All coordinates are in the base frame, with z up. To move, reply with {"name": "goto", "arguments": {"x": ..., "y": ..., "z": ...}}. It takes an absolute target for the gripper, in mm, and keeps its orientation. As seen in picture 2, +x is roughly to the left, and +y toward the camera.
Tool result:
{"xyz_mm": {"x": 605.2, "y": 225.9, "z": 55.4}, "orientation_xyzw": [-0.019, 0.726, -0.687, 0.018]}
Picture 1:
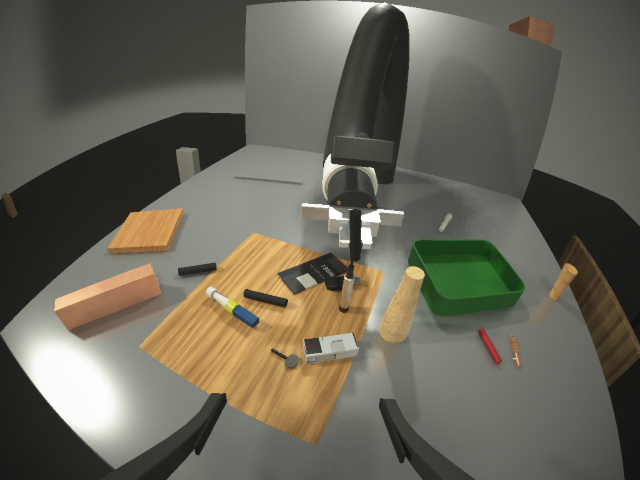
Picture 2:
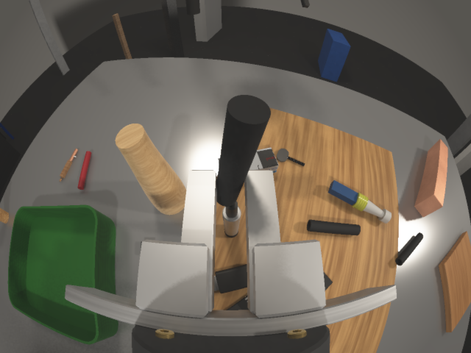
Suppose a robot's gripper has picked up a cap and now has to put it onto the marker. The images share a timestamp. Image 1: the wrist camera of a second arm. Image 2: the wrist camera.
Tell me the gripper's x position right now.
605.2 mm
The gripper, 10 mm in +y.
{"name": "goto", "arguments": {"x": 605.2, "y": 235.9, "z": 55.4}}
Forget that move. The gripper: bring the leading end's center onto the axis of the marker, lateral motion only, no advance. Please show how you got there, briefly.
Now at {"x": 605.2, "y": 225.9, "z": 55.4}
Move by {"x": -2.7, "y": -0.1, "z": 0.0}
x: 605.2 - 2.7 = 602.5
y: 225.9 - 0.1 = 225.8
z: 55.4 + 0.0 = 55.4
Answer: {"name": "goto", "arguments": {"x": 602.5, "y": 225.8, "z": 55.4}}
